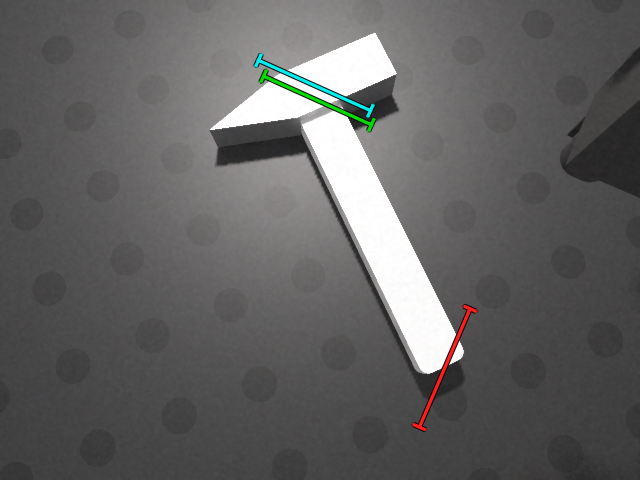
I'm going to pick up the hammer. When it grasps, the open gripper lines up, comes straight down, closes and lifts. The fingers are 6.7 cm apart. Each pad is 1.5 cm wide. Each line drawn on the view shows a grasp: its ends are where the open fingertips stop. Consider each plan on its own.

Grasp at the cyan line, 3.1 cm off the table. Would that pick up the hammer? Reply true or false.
false

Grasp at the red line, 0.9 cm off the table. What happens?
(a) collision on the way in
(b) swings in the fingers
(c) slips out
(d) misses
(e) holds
c
